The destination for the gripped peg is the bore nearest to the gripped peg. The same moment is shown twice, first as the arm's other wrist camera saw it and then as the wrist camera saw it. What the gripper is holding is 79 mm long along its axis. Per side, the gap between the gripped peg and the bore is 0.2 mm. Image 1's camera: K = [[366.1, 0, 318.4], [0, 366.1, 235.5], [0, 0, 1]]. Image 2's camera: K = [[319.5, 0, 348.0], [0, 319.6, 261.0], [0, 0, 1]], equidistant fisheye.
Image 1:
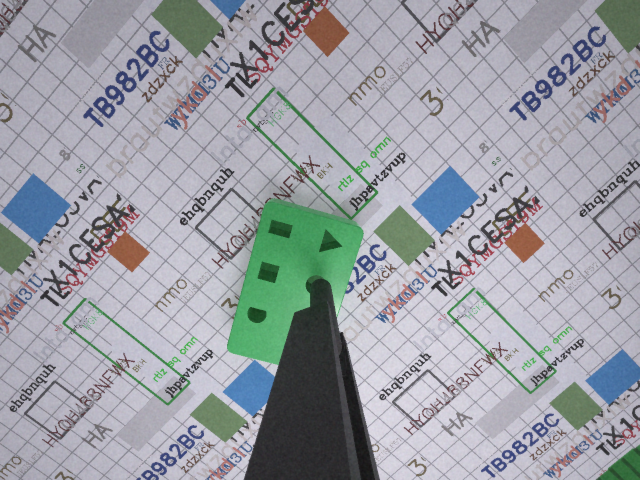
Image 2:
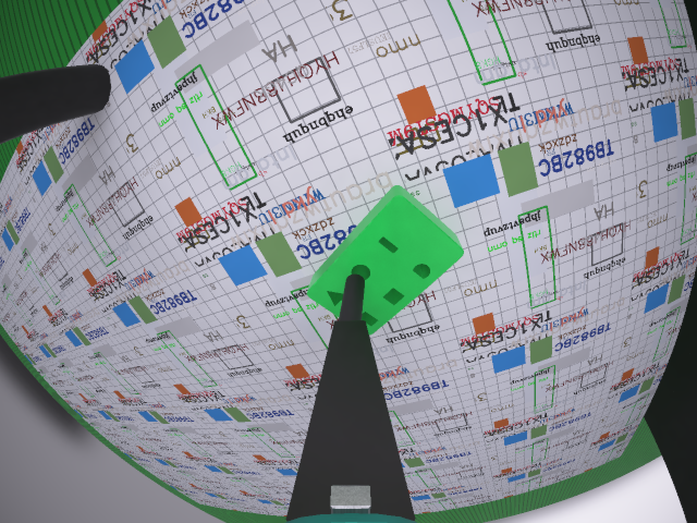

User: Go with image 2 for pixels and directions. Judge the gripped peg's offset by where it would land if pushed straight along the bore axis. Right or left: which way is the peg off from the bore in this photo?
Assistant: It's off to the left.

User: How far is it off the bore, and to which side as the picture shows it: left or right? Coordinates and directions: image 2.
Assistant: 3.3 mm to the left

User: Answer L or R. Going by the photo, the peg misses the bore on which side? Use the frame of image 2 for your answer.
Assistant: L
